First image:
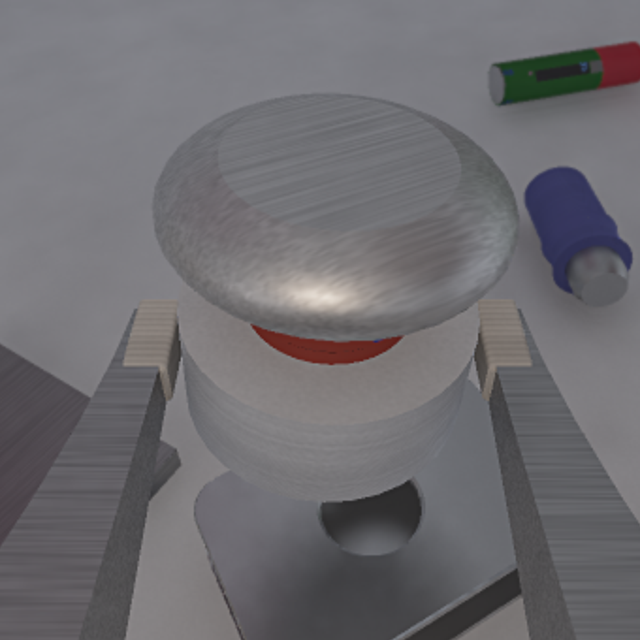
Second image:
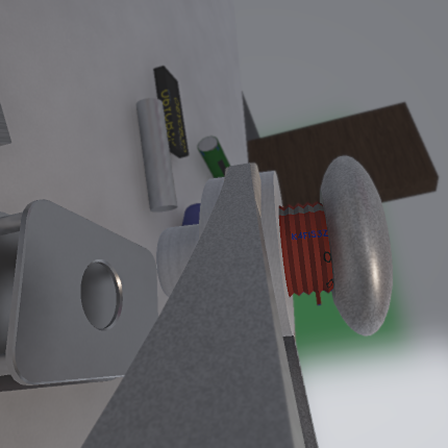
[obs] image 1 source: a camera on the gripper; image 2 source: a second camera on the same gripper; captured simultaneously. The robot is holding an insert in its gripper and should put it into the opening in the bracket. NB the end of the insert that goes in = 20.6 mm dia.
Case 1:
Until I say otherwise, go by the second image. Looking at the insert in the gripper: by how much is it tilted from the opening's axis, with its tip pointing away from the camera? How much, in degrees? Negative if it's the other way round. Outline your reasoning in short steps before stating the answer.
If it were straight, the insert would be seen about 66° from end-on
It's seen about 70° from end-on
Its back end leans 70 - 66 = 4° further from the camera, so its tip points nearer to the camera
=> -4
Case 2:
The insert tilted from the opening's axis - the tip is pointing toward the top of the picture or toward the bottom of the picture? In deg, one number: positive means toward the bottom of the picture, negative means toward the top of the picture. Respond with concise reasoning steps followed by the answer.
Tip at (169, 263)
50 mm back along its center line: (341, 244)
If it were straight, that would be at (339, 227)
The difference has a component of 16.5 px toward the bottom of the picture
At about 3.64 px/mm, that's 16.5 / 3.64 = 4.5 mm
Its back end leans asin(4.5 / 50) = 5° that way, so its tip points toward the top of the picture
=> -5
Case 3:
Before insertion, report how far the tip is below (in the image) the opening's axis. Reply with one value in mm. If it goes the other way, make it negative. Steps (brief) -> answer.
Tip at (169, 263), opening at (103, 294)
Gap along the axis ≈ 26.5 mm
Pushed straight in, it lands at (87, 279)
Its miss has a component of 17.2 px toward the top of the picture
Scale that way ≈ 3.26 px/mm
Offset = 17.2 / 3.26 = 5.3 mm
=> -5.3
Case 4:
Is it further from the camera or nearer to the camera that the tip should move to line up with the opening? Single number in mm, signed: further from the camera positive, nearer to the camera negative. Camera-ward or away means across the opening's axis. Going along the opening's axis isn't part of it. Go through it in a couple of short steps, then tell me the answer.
The second image: tip at (169, 263), opening at (103, 294)
The first image: tip at (319, 431), opening at (370, 504)
Let g be the gap along the axis, d the offset away from the second image's camera, and s the offset downward in the second image
s ≈ -5.3 mm
In the second image it looks 18.5 mm out along the axis: 0.84 g + 0.54 d + 0.01 s = 18.5
In the first image it looks -8.6 mm across the axis (right is positive): 0.72 d + 0.7 s = -8.6
Solving: g = 26.5 mm, d = -6.8 mm
=> 6.8
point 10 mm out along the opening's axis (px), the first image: (369, 476)
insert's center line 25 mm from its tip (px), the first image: (326, 338)
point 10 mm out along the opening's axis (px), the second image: (132, 288)
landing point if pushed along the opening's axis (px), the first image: (329, 510)
